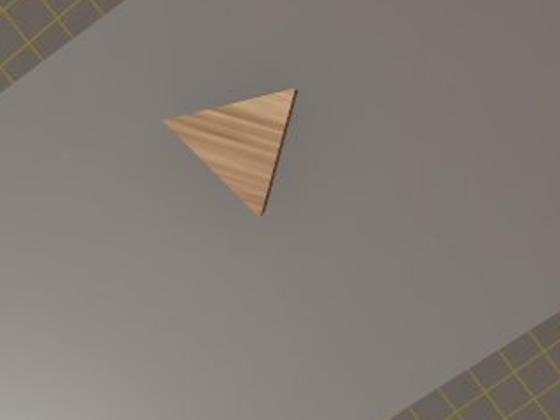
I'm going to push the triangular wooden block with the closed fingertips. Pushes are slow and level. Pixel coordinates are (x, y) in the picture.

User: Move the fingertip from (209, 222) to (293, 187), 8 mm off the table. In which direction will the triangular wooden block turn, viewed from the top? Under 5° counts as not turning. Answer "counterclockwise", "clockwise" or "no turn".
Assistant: counterclockwise

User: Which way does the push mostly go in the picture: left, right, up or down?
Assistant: right
